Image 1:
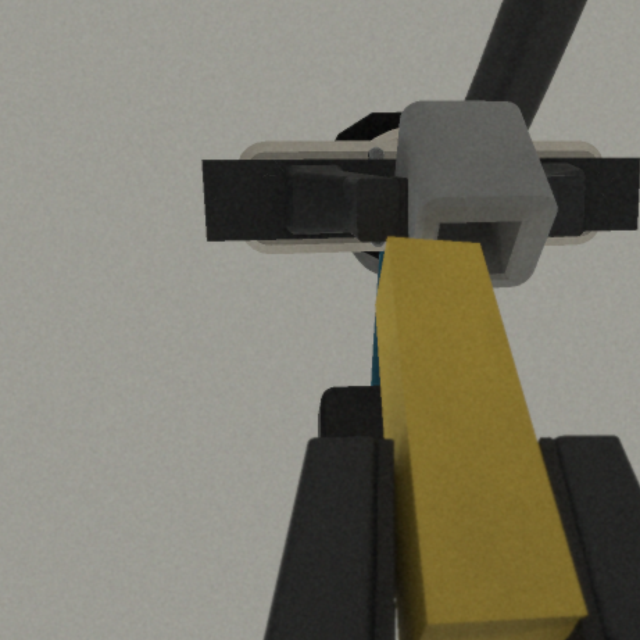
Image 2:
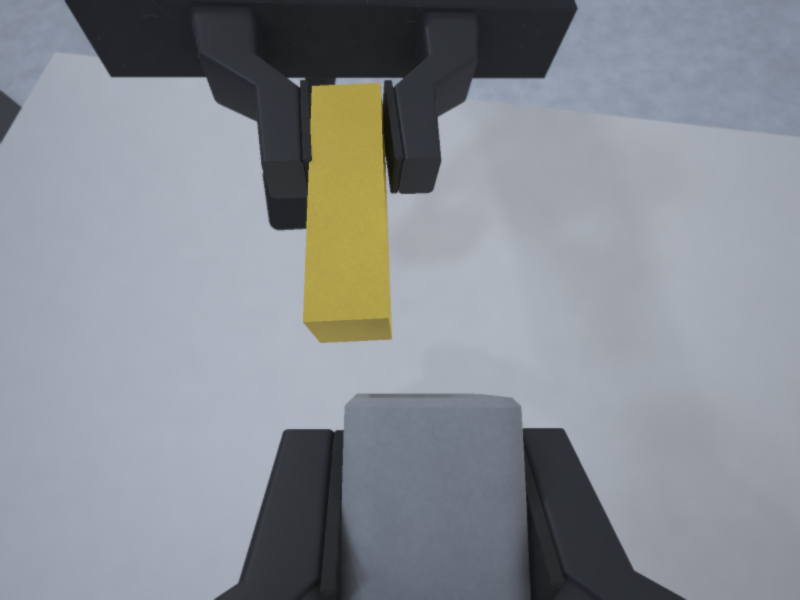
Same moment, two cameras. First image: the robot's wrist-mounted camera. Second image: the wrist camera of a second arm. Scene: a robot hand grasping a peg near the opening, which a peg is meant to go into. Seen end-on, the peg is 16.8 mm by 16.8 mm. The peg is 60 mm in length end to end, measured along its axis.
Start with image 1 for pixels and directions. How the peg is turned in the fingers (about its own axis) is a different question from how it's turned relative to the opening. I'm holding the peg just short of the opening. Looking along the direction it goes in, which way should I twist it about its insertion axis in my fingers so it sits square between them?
Counterclockwise
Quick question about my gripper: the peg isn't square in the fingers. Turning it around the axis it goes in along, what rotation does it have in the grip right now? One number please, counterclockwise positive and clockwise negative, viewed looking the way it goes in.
-7.5°
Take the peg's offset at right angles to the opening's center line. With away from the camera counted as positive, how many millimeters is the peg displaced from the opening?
-12.9 mm
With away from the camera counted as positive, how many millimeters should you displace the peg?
12.9 mm
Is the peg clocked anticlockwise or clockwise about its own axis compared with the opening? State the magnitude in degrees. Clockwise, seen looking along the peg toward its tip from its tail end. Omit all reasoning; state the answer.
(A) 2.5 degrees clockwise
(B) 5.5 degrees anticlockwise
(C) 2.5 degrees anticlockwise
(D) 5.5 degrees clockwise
D
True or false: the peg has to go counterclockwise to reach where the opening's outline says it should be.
True.
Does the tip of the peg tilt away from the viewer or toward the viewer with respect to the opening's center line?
away
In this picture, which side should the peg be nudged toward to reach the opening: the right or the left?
It should be nudged toward the right.
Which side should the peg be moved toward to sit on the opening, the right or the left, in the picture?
right
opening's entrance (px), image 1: [475, 253]
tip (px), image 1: [425, 275]
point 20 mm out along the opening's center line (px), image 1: [494, 331]
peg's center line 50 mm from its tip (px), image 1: [472, 550]
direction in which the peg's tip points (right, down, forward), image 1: [-0.11, -0.65, 0.75]
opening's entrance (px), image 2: [420, 395]
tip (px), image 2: [351, 331]
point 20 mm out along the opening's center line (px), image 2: [419, 291]
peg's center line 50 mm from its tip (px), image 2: [350, 142]
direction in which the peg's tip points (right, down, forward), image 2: [0.04, 0.94, -0.35]
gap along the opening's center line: 13.0 mm
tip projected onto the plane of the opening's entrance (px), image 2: [349, 393]
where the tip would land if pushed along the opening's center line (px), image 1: [417, 224]
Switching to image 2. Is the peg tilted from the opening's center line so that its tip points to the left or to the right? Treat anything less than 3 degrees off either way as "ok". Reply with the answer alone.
ok
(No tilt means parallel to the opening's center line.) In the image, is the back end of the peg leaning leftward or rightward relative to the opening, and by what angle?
Leftward, 2.3°
